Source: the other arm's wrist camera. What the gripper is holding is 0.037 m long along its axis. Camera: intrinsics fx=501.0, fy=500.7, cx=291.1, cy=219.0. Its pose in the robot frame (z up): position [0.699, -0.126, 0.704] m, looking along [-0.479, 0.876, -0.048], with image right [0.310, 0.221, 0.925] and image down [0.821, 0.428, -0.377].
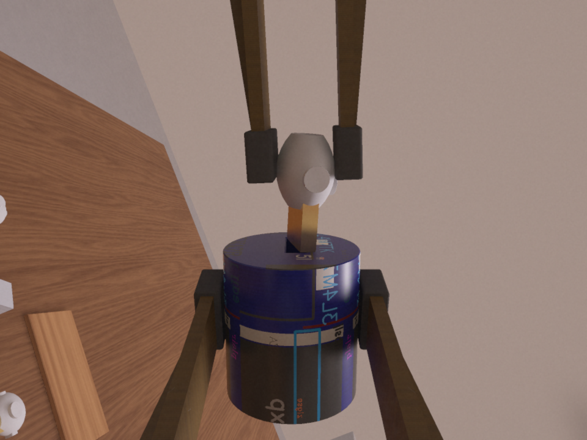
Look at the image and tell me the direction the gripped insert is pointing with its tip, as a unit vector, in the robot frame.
[0.68, 0.59, -0.43]
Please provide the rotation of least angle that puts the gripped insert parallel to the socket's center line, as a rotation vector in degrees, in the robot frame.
[2, -2, 0]
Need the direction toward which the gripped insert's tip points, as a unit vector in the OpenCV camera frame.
[-0.05, 0.98, 0.21]
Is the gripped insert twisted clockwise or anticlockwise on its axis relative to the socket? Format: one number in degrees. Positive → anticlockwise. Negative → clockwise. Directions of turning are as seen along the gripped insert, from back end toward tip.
14
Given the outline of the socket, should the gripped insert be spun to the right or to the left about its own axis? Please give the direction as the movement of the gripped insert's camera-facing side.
left
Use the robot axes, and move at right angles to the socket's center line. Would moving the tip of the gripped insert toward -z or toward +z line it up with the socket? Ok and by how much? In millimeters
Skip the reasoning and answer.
-z, 1.4 mm
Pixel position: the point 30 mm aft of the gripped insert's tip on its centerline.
(305, 157)
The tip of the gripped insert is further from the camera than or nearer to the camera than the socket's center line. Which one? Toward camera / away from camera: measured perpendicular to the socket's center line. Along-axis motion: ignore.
nearer
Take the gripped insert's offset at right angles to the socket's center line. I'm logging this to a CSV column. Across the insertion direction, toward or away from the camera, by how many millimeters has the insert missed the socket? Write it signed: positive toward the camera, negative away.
2.1
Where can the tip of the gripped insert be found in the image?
(300, 245)
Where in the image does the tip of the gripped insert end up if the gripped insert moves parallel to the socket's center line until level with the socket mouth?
(300, 246)
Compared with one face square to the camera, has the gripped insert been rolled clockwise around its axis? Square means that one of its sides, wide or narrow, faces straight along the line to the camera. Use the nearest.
no
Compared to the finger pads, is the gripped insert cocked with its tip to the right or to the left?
left
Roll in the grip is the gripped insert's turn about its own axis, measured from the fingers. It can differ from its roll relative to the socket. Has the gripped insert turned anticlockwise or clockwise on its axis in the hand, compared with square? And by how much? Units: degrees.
anticlockwise, 18°
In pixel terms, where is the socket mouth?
(296, 244)
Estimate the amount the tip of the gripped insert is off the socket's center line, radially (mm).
2.6 mm
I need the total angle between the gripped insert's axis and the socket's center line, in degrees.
3°
